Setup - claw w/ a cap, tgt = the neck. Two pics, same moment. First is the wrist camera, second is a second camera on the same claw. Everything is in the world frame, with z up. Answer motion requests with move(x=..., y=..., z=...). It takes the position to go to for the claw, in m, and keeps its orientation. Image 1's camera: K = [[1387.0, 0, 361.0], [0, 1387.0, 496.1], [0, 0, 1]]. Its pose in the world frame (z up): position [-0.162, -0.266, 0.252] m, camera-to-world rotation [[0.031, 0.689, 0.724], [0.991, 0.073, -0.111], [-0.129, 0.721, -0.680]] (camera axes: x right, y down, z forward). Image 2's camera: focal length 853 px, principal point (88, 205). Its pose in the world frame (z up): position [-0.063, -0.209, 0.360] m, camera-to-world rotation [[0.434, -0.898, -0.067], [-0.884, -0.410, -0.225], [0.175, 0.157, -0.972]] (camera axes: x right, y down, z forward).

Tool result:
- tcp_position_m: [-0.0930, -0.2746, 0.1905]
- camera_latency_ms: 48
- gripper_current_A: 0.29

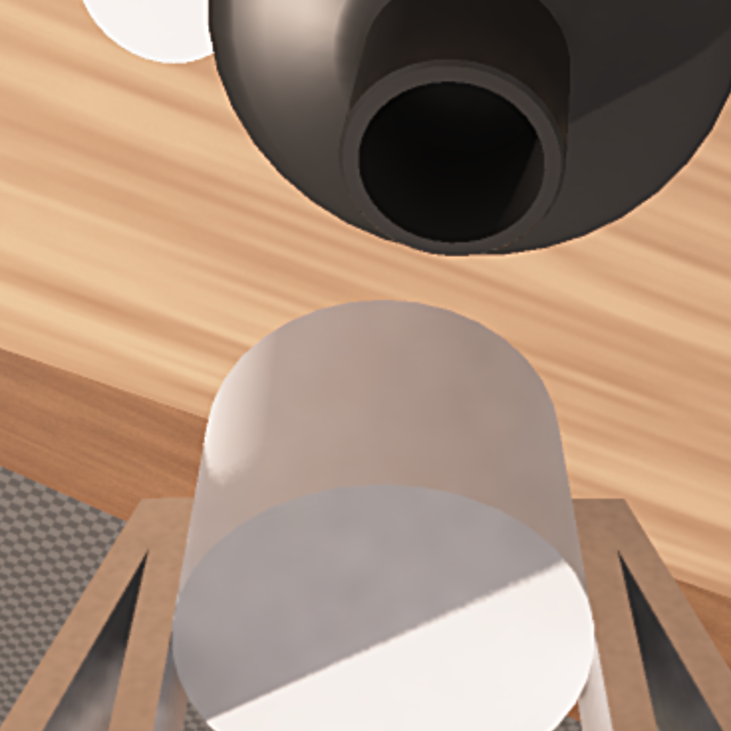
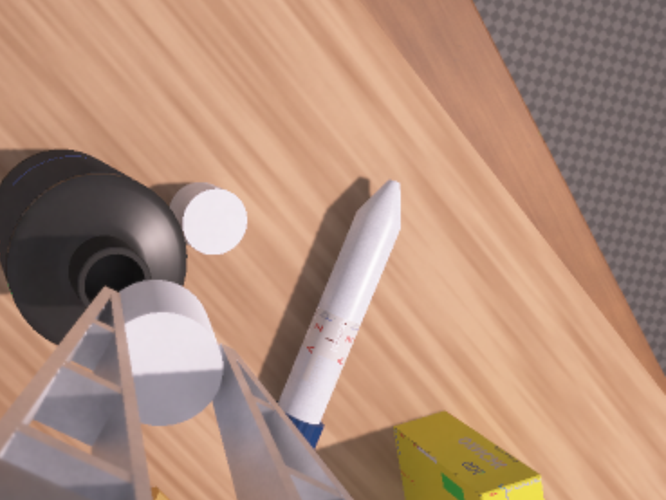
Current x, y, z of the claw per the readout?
[-0.0930, -0.2746, 0.1905]

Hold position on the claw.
move(x=-0.0930, y=-0.2746, z=0.1905)

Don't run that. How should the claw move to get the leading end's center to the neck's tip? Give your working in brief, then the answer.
Now at [-0.0930, -0.2746, 0.1905]
Move by [0.0008, 0.0016, -0.0369]
x: -0.0930 + 0.0008 = -0.0922
y: -0.2746 + 0.0016 = -0.2730
z: 0.1905 - 0.0369 = 0.1536
So: move(x=-0.0922, y=-0.2730, z=0.1536)
